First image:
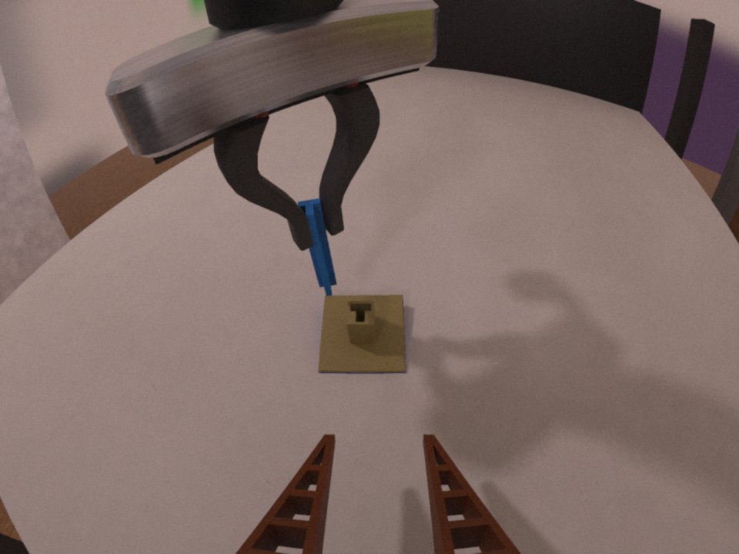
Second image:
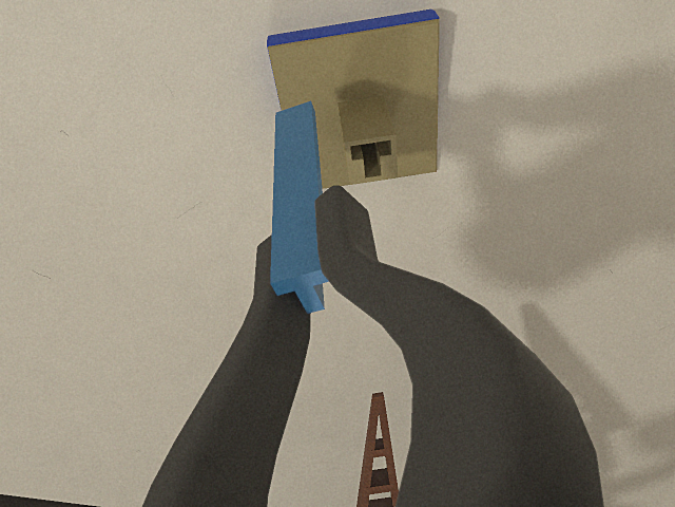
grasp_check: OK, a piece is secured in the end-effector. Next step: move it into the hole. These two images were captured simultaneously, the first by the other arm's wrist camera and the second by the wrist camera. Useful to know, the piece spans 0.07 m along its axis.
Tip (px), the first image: [328, 288]
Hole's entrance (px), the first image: [360, 312]
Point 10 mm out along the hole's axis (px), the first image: [359, 303]
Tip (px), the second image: [299, 123]
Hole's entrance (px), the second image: [371, 160]
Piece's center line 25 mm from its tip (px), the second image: [301, 169]
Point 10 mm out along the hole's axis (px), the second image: [376, 178]
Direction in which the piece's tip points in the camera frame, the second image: [-0.07, -0.69, 0.72]
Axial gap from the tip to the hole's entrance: 0.5 mm
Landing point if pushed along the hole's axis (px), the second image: [299, 122]
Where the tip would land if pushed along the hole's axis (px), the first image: [328, 289]
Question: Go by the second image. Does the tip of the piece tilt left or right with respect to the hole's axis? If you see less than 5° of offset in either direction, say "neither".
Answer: neither
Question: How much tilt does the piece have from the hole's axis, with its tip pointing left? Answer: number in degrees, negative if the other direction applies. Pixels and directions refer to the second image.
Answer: 0
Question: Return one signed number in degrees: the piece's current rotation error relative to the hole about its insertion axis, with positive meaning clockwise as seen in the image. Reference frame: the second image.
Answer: -10
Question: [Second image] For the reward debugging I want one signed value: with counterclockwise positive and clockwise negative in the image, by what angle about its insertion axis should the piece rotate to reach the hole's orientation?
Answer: -10°
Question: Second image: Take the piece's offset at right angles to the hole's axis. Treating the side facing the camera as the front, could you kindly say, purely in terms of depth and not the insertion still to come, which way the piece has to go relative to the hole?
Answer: Toward the back
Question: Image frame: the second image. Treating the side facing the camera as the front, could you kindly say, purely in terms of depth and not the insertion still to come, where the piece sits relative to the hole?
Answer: In front of it
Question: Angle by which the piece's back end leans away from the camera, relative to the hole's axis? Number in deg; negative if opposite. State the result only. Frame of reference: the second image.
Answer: 0
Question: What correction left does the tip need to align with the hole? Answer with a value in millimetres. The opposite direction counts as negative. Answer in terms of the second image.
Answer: -20.5
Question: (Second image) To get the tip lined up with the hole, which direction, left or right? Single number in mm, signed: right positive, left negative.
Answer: 20.5
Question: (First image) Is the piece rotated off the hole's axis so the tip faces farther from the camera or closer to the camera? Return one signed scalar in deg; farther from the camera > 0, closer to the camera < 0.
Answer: 0
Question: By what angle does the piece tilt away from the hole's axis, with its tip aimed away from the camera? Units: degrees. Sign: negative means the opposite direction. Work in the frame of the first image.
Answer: 0
